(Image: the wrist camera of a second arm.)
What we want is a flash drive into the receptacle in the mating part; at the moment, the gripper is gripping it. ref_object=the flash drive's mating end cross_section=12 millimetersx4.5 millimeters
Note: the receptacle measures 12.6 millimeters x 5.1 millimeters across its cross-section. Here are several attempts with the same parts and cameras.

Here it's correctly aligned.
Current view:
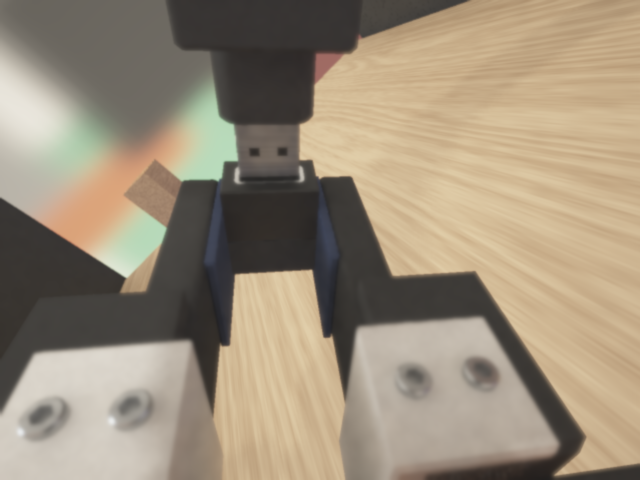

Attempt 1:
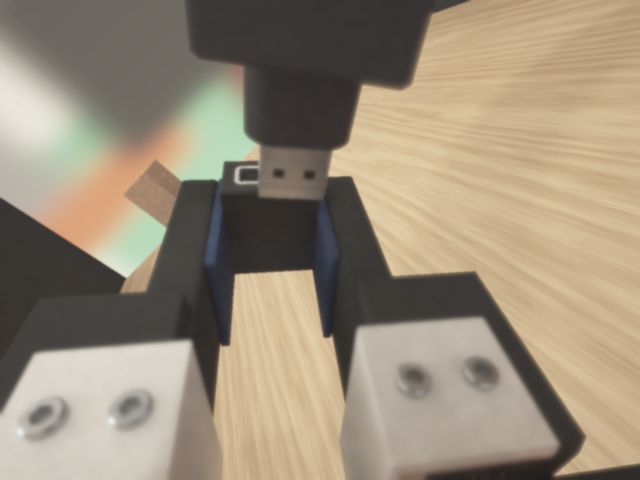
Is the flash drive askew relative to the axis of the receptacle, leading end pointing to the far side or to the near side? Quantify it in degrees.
Far side, 5°
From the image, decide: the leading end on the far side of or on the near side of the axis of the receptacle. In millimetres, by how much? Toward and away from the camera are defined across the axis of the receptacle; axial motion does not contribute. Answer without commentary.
Near side, 9 mm
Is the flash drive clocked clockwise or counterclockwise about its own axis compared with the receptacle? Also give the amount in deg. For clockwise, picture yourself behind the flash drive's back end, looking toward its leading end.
Clockwise, 1°
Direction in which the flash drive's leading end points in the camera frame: [-0.15, 0.68, 0.72]
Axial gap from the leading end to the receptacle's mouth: 2 mm

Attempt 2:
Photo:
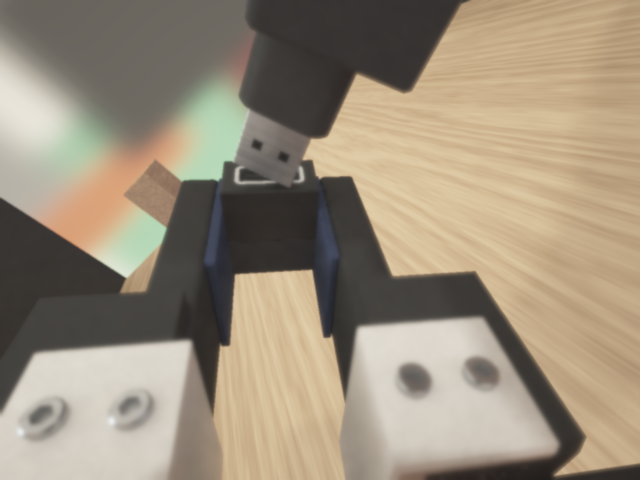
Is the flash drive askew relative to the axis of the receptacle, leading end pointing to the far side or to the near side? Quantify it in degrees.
0°
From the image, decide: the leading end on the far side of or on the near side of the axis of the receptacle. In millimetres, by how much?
Near side, 2 mm
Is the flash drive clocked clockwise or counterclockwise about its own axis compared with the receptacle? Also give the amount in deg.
Clockwise, 17°
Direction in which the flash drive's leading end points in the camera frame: [-0.39, 0.70, 0.59]
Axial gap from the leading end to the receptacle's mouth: 2 mm

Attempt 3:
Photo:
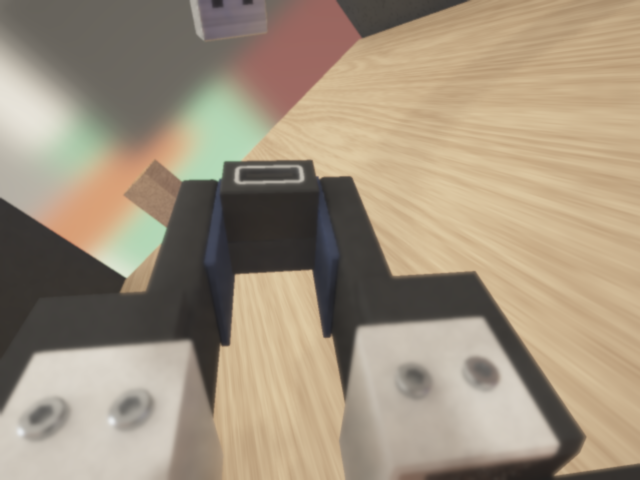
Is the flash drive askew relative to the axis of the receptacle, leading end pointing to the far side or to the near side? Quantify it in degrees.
Far side, 1°
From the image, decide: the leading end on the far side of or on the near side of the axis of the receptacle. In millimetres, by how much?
Far side, 10 mm
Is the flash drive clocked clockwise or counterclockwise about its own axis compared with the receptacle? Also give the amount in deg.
Counterclockwise, 23°
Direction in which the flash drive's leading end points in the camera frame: [-0.02, 0.72, 0.70]
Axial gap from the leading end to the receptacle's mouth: 24 mm

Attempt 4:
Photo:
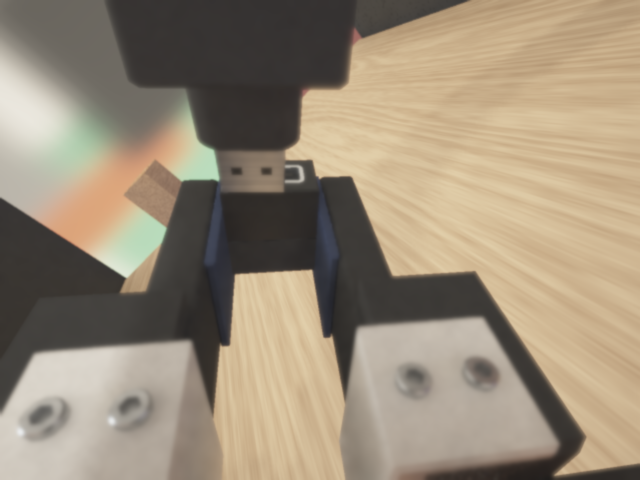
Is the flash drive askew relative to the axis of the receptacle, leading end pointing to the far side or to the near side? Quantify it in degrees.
Far side, 12°
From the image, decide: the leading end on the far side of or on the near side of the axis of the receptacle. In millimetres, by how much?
Near side, 4 mm
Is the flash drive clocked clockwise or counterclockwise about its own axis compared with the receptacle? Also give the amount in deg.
Clockwise, 1°
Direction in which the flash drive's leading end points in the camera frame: [-0.09, 0.58, 0.81]
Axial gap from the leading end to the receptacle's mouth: 1 mm

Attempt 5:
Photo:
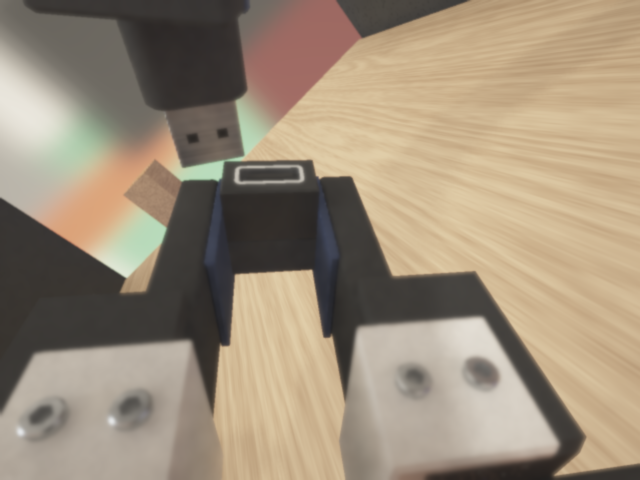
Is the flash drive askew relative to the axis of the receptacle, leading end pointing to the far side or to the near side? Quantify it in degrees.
Far side, 1°
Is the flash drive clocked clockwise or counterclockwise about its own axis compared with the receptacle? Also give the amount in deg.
Counterclockwise, 14°
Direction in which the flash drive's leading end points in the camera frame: [-0.01, 0.71, 0.70]
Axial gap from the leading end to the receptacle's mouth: 4 mm

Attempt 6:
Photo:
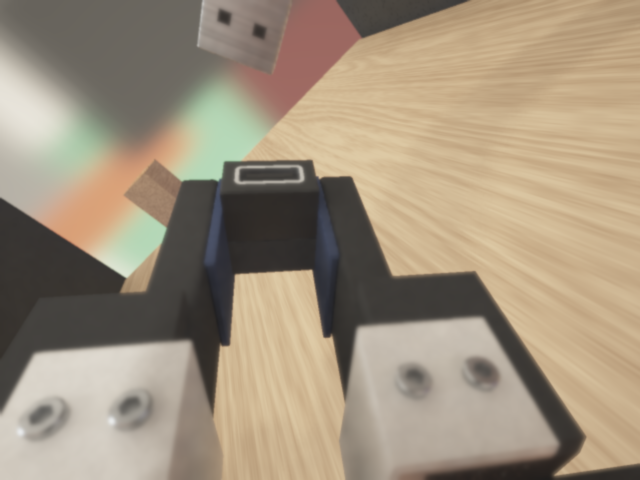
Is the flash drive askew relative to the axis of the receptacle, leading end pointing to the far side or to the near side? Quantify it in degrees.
Far side, 5°
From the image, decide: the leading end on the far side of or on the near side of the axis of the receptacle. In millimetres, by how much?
0 mm
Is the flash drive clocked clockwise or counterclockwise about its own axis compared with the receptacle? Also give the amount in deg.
Clockwise, 10°
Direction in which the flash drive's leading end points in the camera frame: [-0.34, 0.66, 0.67]
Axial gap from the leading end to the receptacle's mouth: 23 mm

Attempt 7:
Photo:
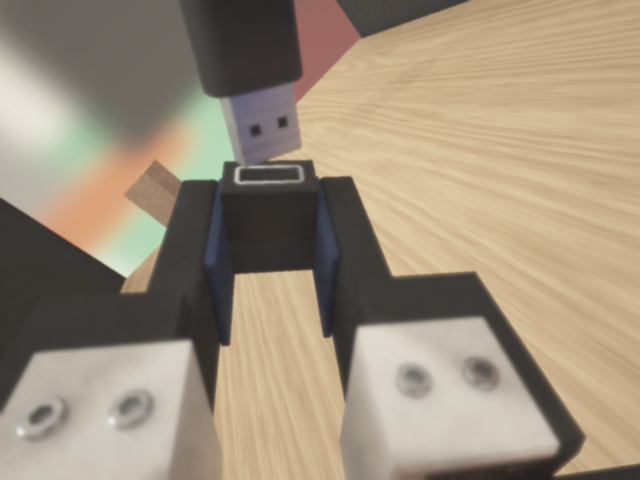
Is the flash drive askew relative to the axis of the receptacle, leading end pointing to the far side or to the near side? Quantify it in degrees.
Near side, 10°
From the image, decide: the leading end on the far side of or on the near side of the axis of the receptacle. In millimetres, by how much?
Near side, 5 mm
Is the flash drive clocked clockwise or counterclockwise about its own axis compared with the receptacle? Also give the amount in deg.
Counterclockwise, 28°
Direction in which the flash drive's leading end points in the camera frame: [0.11, 0.83, 0.55]
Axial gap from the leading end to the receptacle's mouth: 7 mm
